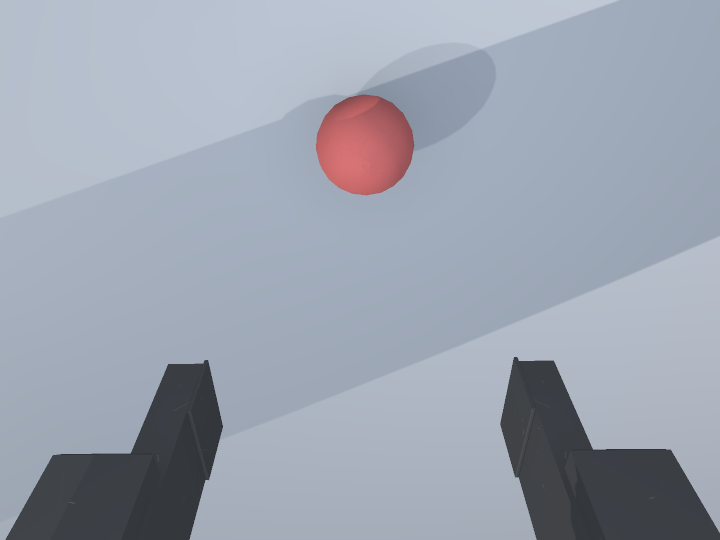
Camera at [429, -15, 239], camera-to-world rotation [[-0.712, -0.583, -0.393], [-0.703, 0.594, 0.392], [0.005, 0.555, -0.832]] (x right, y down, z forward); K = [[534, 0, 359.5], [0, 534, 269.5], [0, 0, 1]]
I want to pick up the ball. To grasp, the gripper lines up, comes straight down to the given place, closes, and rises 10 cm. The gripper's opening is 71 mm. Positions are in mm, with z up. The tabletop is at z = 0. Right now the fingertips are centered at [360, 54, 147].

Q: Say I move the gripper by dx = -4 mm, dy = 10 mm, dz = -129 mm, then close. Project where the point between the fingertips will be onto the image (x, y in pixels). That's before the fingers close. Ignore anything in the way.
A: [349, 197]

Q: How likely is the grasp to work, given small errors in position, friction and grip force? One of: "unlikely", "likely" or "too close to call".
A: unlikely

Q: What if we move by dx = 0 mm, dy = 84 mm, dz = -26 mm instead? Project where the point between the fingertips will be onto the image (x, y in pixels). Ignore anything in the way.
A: [190, 458]

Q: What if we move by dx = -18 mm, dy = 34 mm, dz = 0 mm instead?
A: [320, 485]

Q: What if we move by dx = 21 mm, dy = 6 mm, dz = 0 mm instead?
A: [281, 361]
